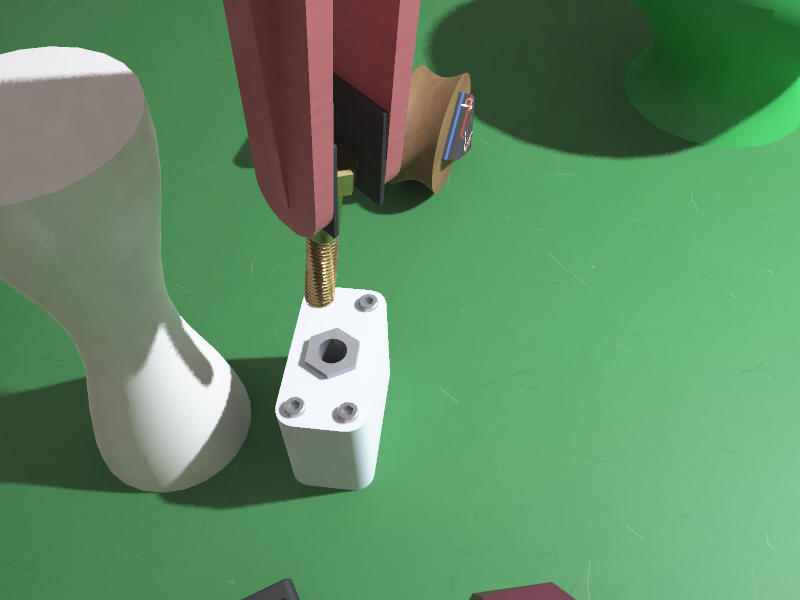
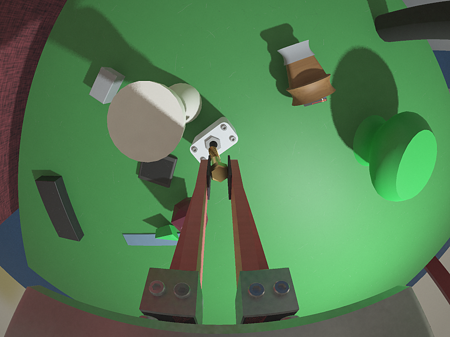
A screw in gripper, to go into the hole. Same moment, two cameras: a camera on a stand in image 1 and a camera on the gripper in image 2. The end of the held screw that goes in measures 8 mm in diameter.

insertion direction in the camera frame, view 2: [0.00, -0.41, 0.91]
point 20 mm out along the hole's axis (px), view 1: (325, 308)
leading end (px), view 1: (319, 297)
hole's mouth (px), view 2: (213, 144)
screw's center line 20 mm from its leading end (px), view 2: (215, 158)
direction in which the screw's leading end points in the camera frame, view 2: [-0.14, -0.45, 0.88]
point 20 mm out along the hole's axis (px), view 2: (212, 151)
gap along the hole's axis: 23 mm
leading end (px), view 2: (212, 150)
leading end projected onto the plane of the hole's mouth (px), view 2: (213, 142)
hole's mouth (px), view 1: (332, 350)
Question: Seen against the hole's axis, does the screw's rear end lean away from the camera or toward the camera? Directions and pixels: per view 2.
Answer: away
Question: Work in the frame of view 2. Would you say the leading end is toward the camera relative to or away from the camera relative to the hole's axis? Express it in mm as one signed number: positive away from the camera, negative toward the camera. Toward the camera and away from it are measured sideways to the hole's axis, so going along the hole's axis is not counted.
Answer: -2
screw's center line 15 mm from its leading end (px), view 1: (321, 257)
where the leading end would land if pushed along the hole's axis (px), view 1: (327, 346)
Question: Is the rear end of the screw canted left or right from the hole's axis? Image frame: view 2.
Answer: right
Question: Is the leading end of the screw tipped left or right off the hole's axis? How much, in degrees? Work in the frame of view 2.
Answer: 8° left
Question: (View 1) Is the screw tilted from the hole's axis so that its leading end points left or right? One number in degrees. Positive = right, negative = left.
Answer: -8
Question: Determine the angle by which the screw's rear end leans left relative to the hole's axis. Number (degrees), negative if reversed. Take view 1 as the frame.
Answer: -8
